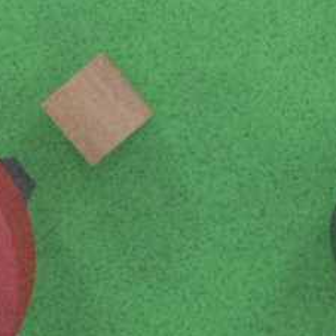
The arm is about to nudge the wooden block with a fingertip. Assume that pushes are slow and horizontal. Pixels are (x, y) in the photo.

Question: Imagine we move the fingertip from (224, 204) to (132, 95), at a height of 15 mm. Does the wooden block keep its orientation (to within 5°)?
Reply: No.
